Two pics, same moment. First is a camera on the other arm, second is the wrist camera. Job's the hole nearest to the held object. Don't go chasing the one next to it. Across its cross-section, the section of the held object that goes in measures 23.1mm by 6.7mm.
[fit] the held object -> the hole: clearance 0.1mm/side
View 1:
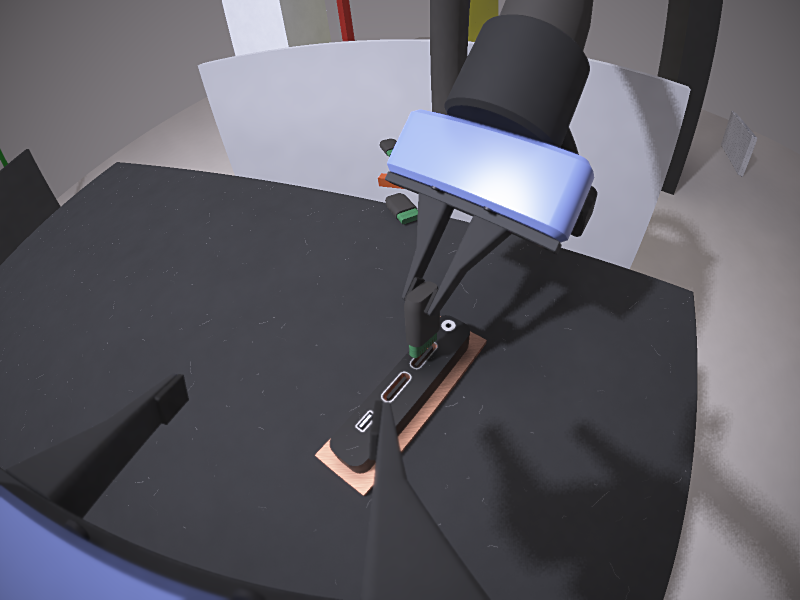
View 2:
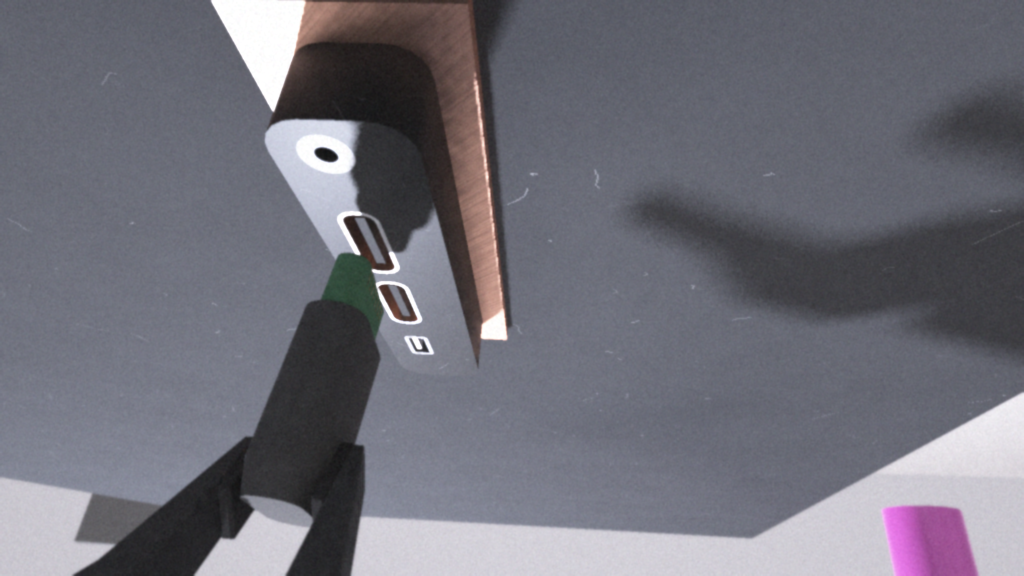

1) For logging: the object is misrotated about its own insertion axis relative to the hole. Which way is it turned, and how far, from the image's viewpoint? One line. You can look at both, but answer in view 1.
clockwise 4 degrees

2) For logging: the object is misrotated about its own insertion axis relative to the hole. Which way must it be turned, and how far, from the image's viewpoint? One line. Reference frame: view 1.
counterclockwise 4 degrees

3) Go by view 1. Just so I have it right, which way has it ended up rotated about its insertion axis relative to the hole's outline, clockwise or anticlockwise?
Clockwise

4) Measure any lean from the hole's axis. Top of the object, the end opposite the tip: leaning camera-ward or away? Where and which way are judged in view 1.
Away

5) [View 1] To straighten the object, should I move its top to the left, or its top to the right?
Top to the left
